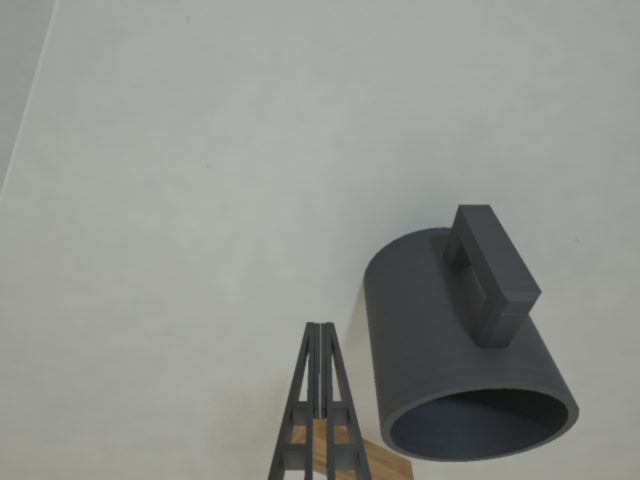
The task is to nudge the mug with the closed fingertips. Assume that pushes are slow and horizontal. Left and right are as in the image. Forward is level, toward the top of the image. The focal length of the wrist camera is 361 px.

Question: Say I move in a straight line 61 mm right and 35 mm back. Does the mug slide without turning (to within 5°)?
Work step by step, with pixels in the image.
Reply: The push goes from (320, 328) to (482, 383).
In the image, it goes mostly right.
The center of mass is at (448, 322). Projected to the push's height, it's at (471, 396).
The push's line passes above the center of mass.
Pushing right, above the center of mass, turns it clockwise.
Answer: No.

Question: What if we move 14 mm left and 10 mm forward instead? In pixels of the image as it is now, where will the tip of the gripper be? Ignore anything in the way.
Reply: (271, 307)

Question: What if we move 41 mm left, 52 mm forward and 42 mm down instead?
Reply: (185, 111)

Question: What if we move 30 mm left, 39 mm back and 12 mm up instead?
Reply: (235, 421)

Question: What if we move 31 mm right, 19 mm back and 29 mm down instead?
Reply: (396, 295)

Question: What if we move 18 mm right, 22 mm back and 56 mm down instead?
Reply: (358, 255)

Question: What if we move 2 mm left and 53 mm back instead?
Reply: (316, 405)

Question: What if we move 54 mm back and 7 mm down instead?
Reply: (320, 390)
